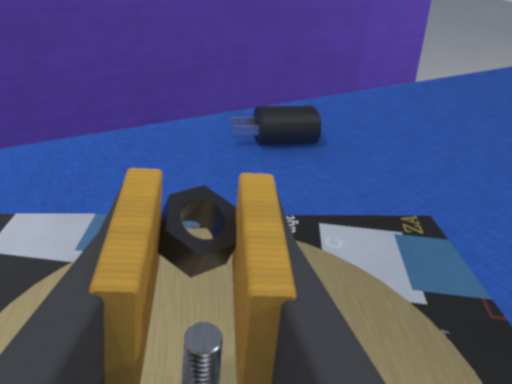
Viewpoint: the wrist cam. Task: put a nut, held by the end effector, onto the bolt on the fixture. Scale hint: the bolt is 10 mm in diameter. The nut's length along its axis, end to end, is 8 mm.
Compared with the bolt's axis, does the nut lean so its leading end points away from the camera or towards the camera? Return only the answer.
Away
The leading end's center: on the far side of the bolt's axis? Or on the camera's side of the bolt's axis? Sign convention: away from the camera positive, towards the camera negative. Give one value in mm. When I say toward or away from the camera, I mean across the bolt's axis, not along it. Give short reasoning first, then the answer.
Leading end at (192, 240), bolt at (203, 336)
Gap along the axis ≈ 30.2 mm
Pushed straight on, it lands at (186, 342)
Its miss has a component of 6.7 px towards the camera
Scale that way ≈ 3.41 px/mm
Offset = 6.7 / 3.41 = 2.0 mm
=> -2.0
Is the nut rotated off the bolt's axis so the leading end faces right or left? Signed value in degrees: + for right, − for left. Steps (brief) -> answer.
Leading end at (192, 240)
10 mm back along its center line: (205, 214)
If it were straight, that would be at (194, 202)
The difference has a component of 11.6 px right
At about 4.57 px/mm, that's 11.6 / 4.57 = 2.5 mm
Its top leans asin(2.5 / 10) = 14° that way, so its leading end points left
=> -14
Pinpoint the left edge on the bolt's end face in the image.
(184, 335)
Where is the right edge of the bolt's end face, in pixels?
(222, 337)
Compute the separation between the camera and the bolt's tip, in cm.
14.5 cm
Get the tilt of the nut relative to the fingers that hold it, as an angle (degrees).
73°
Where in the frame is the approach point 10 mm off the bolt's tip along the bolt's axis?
(205, 304)
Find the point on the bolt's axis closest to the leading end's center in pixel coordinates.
(210, 235)
